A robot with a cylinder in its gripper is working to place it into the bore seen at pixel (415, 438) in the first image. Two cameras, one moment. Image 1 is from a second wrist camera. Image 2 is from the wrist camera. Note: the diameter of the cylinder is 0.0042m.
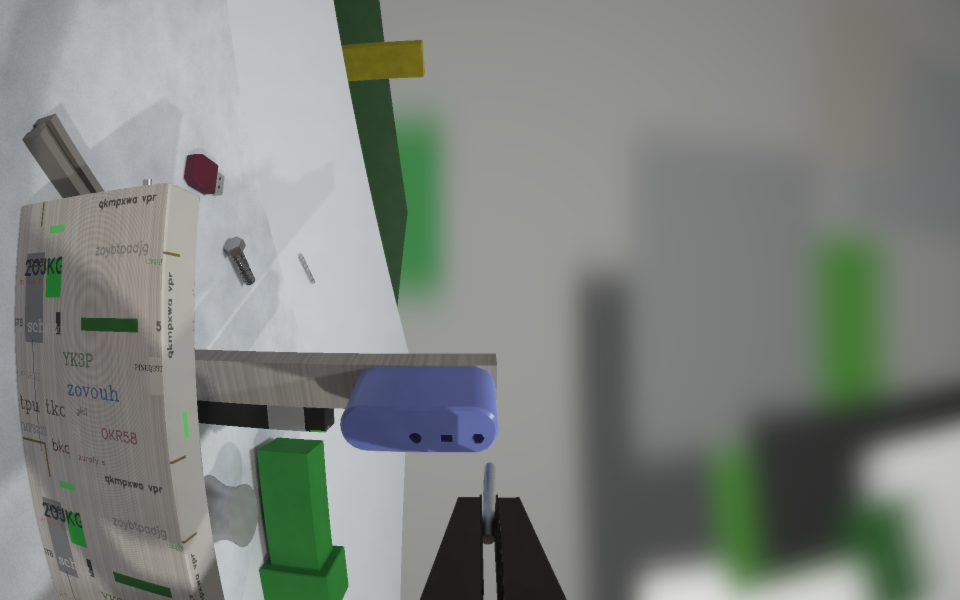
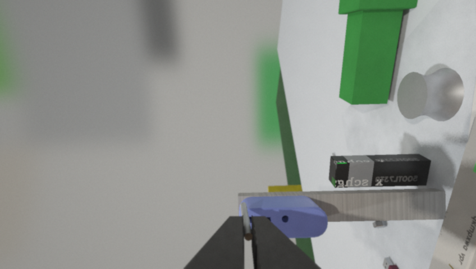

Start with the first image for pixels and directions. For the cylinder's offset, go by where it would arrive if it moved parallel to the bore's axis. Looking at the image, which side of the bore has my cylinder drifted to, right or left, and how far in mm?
Right, 29 mm
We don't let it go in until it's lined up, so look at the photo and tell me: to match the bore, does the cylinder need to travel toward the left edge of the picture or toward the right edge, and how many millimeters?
Toward the left edge, 29 mm
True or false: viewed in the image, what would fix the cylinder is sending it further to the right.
False
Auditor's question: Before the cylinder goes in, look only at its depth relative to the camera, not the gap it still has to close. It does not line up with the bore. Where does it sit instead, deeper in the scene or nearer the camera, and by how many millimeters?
Deeper in the scene, 9 mm
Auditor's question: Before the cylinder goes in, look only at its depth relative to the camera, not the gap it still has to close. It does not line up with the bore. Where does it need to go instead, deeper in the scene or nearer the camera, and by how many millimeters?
Nearer the camera, 9 mm
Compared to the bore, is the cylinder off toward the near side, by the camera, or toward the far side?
Toward the far side, 9 mm.
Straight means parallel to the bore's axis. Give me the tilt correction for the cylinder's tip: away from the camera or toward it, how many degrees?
Toward the camera, 6°
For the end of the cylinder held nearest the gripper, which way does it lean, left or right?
left
